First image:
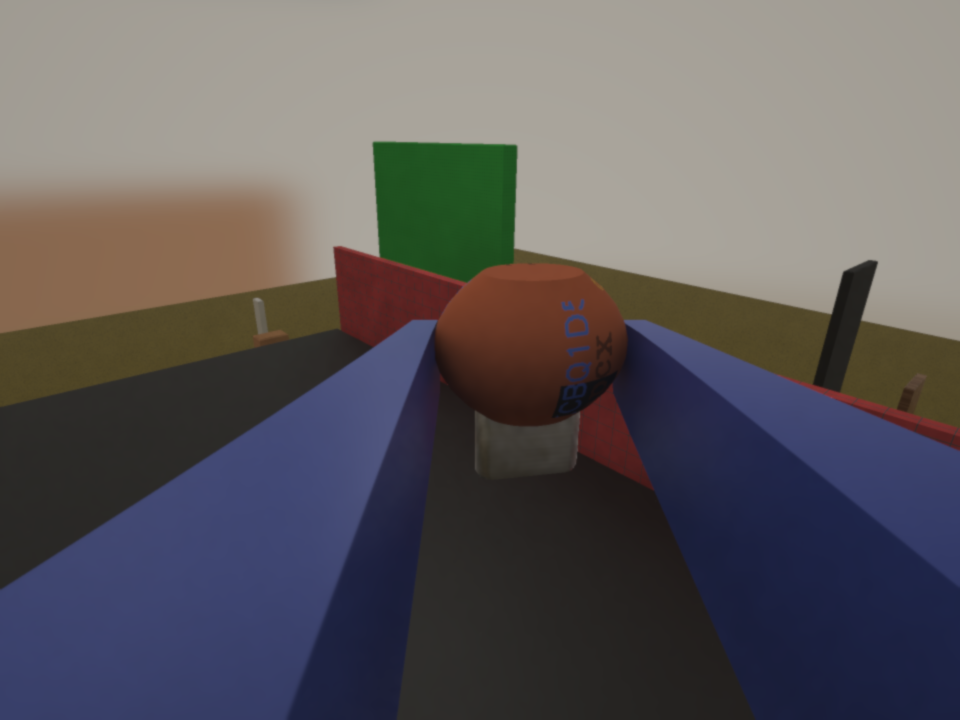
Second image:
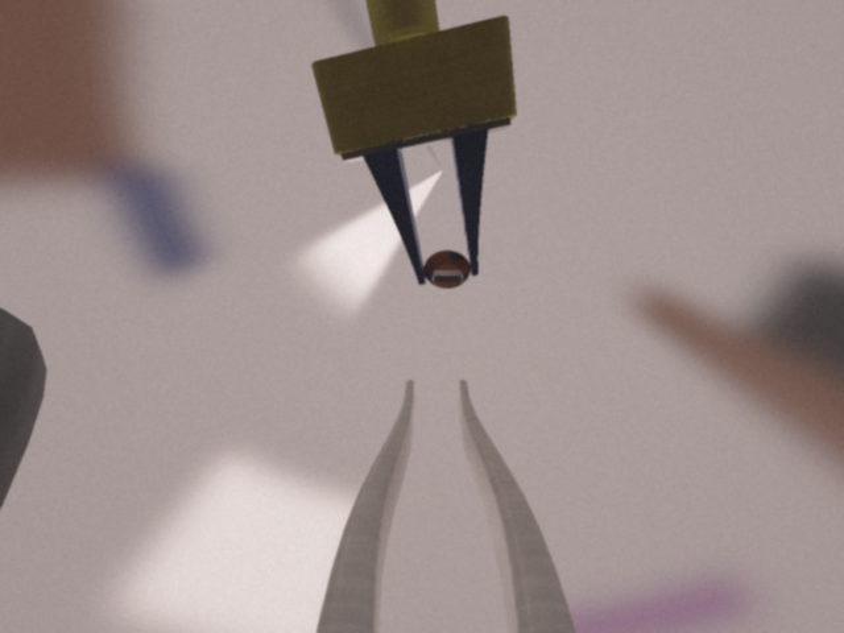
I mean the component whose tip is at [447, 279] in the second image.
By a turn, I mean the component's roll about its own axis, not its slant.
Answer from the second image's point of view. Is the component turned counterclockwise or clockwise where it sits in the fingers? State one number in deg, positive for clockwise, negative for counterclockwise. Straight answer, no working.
10.4
